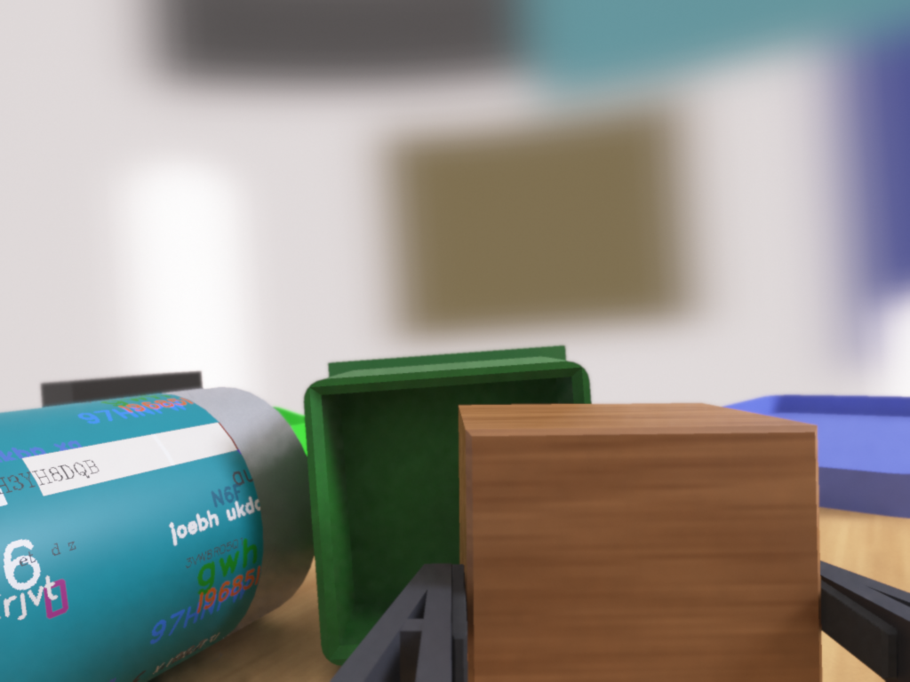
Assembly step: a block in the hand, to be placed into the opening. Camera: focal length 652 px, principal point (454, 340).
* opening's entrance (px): (455, 513)
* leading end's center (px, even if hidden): (580, 525)
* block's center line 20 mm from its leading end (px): (605, 555)
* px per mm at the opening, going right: 4.6
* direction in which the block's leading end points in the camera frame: [-0.02, 0.02, 1.00]
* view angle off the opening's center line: 15 degrees
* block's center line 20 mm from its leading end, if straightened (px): (603, 557)
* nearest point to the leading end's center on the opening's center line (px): (455, 525)
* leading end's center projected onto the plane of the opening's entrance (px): (572, 513)
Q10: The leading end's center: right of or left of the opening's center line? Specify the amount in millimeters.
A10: 24.0 mm right
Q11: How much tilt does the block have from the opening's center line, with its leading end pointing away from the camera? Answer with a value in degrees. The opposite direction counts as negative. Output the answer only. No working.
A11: 1
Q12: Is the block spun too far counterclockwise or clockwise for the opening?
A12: Clockwise
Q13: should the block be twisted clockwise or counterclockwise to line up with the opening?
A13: counterclockwise
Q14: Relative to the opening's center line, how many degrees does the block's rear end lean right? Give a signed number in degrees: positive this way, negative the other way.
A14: 1
